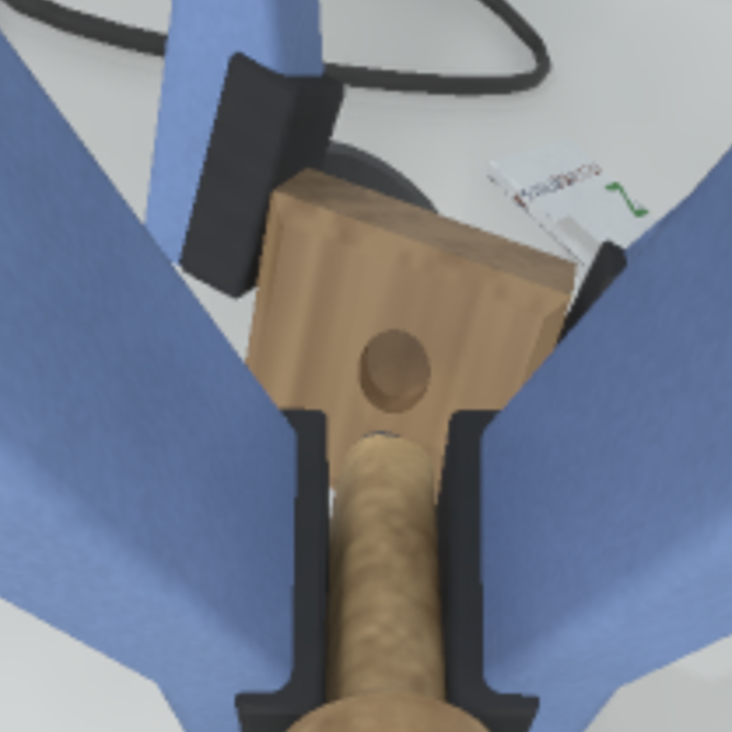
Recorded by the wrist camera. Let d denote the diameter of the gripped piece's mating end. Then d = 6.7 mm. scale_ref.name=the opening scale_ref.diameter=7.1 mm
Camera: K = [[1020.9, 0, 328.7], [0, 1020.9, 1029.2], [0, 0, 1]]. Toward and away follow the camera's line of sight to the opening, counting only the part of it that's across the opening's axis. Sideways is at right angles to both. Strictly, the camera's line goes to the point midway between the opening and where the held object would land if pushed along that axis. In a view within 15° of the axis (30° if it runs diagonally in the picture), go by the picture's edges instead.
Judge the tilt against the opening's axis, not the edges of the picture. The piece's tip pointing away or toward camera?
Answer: toward
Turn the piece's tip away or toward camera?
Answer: away
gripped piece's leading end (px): x=380, y=464
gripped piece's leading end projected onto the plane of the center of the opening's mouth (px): x=394, y=432
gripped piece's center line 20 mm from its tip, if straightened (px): x=341, y=549
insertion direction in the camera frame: [0.19, -0.72, 0.67]
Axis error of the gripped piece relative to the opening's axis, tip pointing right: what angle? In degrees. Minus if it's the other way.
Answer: -15.3
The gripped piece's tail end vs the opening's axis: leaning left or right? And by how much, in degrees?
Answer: 15.3° right
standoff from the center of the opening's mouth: 9.2 mm
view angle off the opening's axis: 16.2°
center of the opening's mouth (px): x=394, y=372
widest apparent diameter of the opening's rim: 84 px
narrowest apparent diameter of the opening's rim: 72 px
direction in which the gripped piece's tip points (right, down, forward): [0.02, -0.88, 0.48]
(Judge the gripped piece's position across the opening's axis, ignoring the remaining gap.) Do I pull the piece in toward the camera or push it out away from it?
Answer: Pull it in toward the camera, 4.6 mm.
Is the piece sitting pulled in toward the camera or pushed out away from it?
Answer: Pushed out away from the camera, 4.6 mm.
